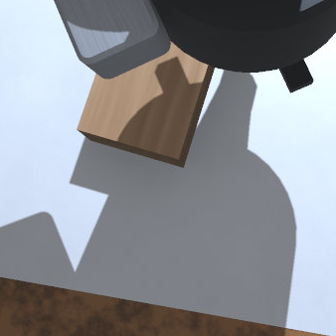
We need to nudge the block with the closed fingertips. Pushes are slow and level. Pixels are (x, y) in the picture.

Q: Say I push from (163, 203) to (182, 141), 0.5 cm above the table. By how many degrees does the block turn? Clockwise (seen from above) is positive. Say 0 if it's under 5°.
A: -19
